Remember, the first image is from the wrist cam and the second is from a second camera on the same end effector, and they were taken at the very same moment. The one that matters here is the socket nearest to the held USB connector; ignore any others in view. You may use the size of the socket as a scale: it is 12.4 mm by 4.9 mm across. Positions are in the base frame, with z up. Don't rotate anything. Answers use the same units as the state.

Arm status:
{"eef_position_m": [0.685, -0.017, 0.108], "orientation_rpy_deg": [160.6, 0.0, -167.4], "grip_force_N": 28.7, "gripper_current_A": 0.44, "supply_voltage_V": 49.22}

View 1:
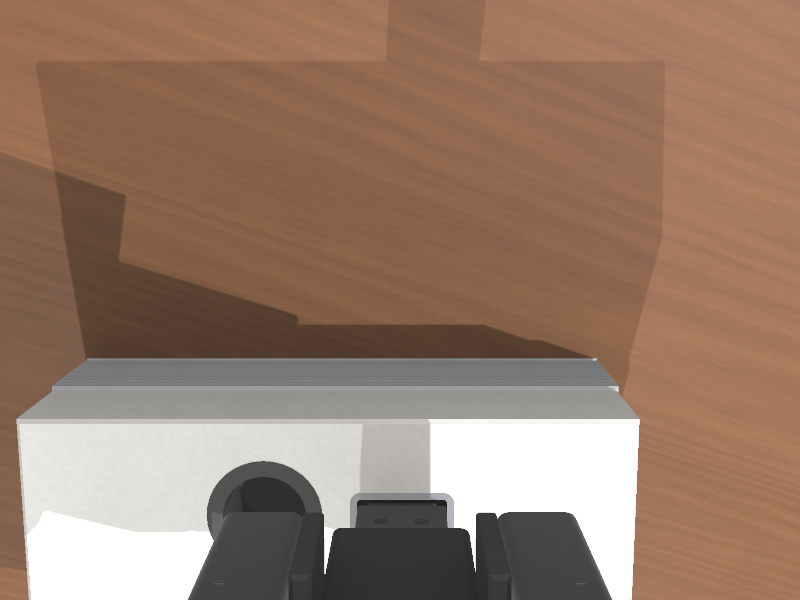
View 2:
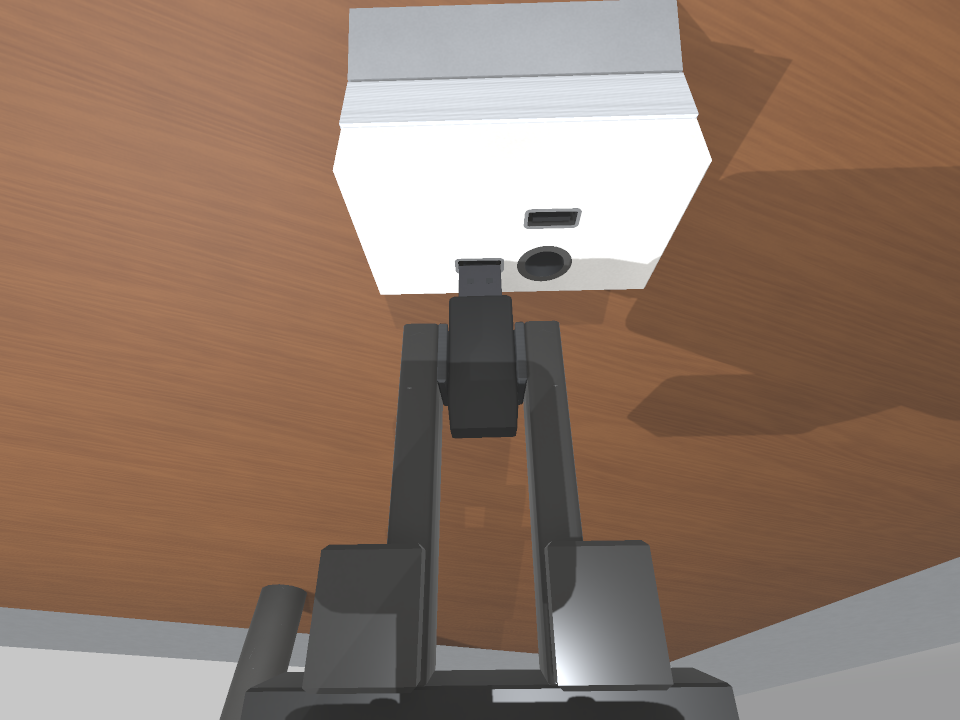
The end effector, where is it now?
[0.685, -0.017, 0.108]
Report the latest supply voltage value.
49.22 V
